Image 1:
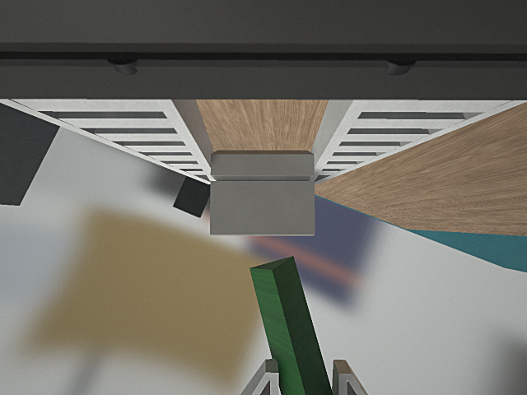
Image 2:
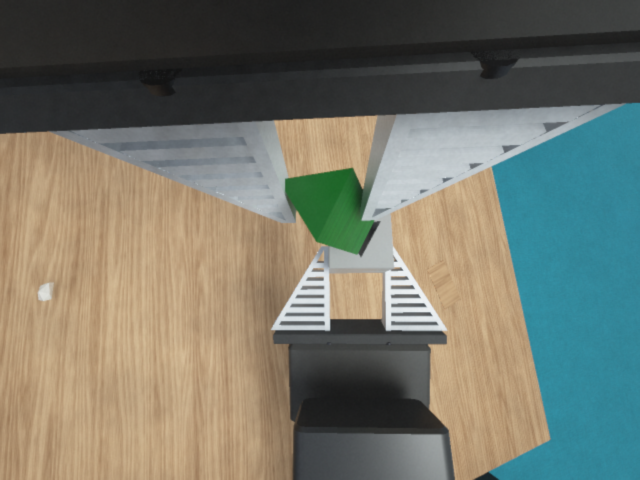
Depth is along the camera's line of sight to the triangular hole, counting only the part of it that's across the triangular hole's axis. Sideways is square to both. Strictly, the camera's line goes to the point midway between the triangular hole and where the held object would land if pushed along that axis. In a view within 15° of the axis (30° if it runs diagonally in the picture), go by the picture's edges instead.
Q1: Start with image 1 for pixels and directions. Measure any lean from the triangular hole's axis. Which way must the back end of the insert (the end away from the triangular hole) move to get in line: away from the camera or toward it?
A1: Away from the camera
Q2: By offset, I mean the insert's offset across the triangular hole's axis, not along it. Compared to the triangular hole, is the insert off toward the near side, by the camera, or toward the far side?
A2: Toward the near side, 2 mm.
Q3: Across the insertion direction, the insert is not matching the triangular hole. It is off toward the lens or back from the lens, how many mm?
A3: Toward the lens, 2 mm.
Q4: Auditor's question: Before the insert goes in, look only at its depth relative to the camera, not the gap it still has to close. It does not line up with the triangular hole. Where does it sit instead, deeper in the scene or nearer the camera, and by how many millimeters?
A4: Nearer the camera, 2 mm
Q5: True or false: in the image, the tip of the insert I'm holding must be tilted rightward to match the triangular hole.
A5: True
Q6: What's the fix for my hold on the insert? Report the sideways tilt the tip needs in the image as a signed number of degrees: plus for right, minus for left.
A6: 15.3°
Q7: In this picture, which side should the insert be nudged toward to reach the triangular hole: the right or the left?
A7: It should be nudged toward the left.
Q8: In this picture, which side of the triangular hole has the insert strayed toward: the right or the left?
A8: It has strayed toward the right.
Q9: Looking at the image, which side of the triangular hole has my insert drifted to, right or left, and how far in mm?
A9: Right, 4 mm
